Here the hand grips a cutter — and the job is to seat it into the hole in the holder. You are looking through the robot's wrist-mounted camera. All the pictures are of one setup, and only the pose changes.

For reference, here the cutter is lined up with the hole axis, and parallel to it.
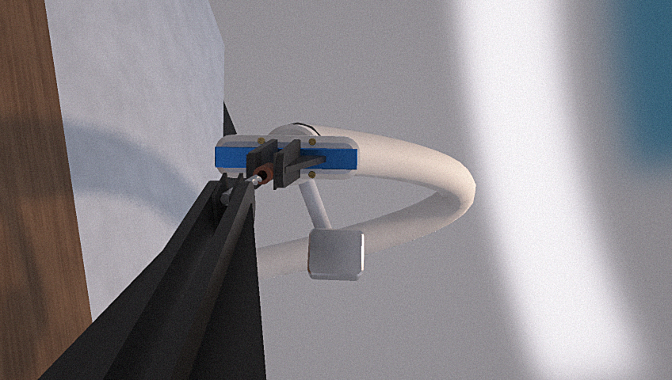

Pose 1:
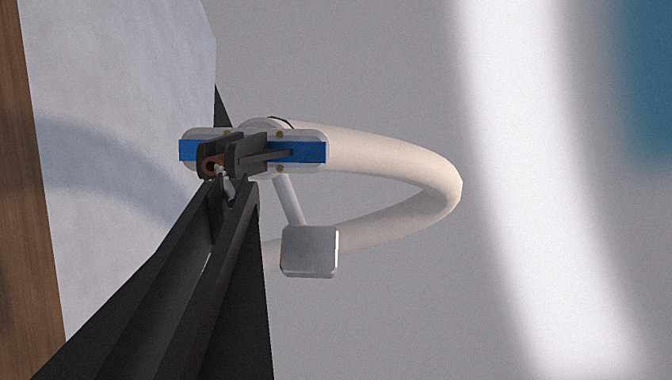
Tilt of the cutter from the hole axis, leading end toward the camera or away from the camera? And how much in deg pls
Away, 16°

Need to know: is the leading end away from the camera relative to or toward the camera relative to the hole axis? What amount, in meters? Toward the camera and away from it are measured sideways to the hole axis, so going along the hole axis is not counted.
Toward, 0.0040 m

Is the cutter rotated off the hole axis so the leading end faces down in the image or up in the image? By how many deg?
Up, 12°

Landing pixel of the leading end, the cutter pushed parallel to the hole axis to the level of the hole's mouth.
(220, 166)

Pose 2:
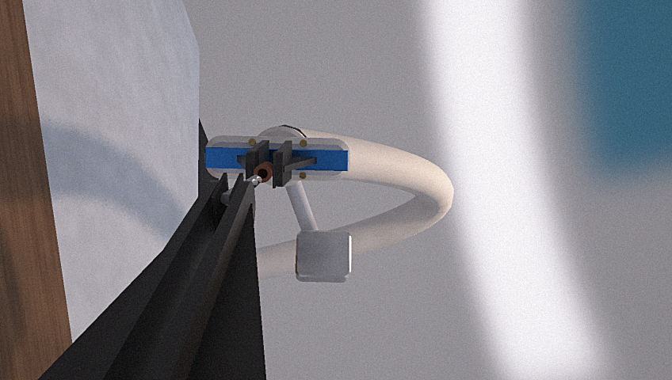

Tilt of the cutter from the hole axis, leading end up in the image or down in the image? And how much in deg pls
Up, 1°

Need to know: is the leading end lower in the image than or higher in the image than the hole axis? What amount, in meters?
Lower, 0.0009 m

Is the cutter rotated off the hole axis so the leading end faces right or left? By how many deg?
Right, 3°

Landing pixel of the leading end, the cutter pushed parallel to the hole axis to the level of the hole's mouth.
(260, 175)
